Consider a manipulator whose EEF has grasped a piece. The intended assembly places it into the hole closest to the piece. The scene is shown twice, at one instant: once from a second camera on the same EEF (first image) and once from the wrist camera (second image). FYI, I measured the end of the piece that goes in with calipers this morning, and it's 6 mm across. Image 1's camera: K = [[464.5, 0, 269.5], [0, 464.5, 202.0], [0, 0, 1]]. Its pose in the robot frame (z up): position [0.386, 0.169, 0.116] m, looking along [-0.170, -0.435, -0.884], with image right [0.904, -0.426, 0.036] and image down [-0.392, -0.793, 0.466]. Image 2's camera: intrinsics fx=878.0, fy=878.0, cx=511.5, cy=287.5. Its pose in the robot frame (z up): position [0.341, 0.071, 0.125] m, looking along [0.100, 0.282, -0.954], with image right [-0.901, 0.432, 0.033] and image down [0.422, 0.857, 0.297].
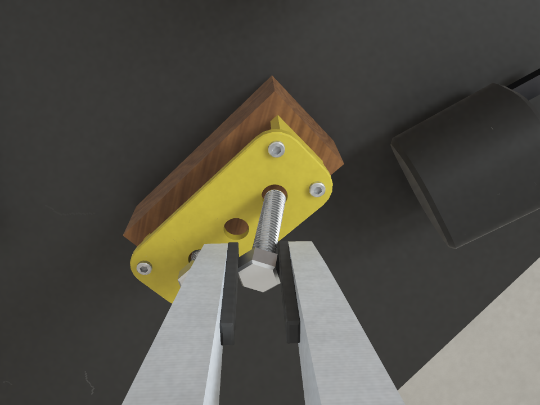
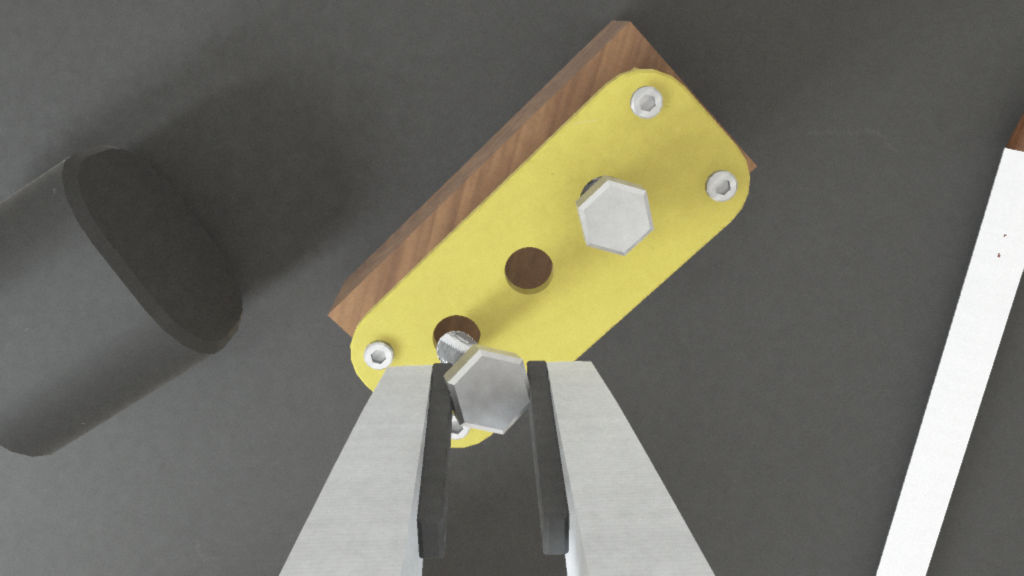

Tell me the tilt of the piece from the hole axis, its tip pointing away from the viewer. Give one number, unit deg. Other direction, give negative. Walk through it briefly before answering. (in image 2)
Tip at [455, 349]
30 mm back along its center line: [492, 393]
If it were straight, that would be at [448, 441]
The difference has a component of 47.2 px toward the viewer
At about 7.7 px/mm, that's 47.2 / 7.7 = 6.1 mm
Its back end leans asin(6.1 / 30) = 12° that way, so its tip points away from the viewer
So: 12

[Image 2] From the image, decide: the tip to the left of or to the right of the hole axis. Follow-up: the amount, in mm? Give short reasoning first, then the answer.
Tip at [455, 349], hole at [456, 338]
Gap along the axis ≈ 2.5 mm
Pushed straight in, it lands at [455, 343]
Its miss has a component of 0.4 px to the left
Scale that way ≈ 6.51 px/mm
Offset = 0.4 / 6.51 = 0.1 mm
So: 0.1 mm left

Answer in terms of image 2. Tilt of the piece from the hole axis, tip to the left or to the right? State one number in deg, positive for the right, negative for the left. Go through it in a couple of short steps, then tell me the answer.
Tip at [455, 349]
30 mm back along its center line: [492, 393]
If it were straight, that would be at [448, 441]
The difference has a component of 39.8 px to the right
At about 8.45 px/mm, that's 39.8 / 8.45 = 4.7 mm
Its back end leans asin(4.7 / 30) = 9° that way, so its tip points to the left
So: -9

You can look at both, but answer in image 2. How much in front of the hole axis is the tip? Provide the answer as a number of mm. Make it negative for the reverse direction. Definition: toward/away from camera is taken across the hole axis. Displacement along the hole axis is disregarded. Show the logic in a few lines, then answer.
Image 2: tip at [455, 349], hole at [456, 338]
Image 1: tip at [275, 197], hole at [274, 196]
Let g be the gap along the axis, d the offset away from image 2's camera, and s the offset to the right in image 2
s ≈ -0.1 mm
In image 2 it looks 1.7 mm out along the axis: 0.35 g + 0.94 d = 1.7
In image 1 it looks 0.3 mm out along the axis: 0.46 g - 0.87 d - 0.17 s = 0.3
Solving: g = 2.4 mm, d = 0.9 mm
So: -0.9

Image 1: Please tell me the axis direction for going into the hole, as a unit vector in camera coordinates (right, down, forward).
[-0.04, -0.47, 0.88]

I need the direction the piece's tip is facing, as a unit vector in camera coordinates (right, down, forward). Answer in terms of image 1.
[0.14, -0.62, 0.77]

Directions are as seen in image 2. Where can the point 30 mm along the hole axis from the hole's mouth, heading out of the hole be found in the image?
[450, 425]

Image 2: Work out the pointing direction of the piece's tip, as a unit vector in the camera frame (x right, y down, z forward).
[-0.21, -0.10, 0.97]

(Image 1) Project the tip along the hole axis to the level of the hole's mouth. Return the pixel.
[275, 193]

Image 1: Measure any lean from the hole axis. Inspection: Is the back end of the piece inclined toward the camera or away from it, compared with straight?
The back end is inclined 10° away from the camera.
